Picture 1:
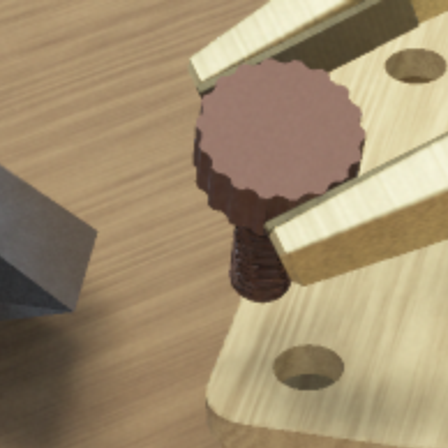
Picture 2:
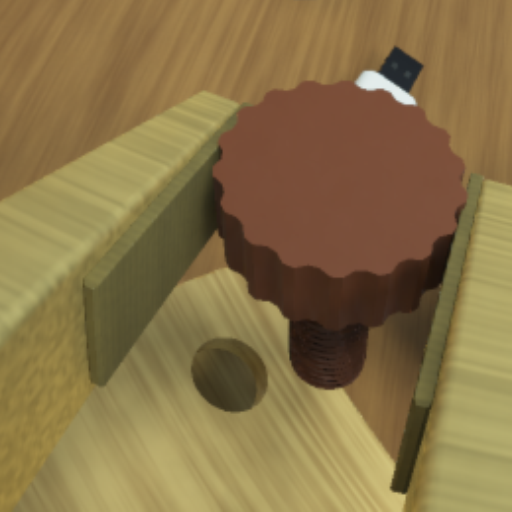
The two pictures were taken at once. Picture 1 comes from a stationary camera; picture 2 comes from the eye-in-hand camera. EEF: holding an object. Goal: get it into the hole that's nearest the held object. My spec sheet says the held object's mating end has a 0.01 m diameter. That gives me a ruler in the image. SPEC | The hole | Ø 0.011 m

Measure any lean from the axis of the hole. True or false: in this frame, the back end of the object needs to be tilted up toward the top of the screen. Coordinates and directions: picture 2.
False
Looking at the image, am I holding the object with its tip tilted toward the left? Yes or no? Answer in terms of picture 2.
No
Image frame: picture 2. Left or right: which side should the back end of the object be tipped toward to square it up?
Right
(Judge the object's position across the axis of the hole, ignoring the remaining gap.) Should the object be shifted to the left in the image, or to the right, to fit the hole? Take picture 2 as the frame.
It should be shifted to the left.
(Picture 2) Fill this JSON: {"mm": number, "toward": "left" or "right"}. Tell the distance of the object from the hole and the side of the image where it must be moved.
{"mm": 9.4, "toward": "left"}
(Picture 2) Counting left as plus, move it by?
9.4 mm
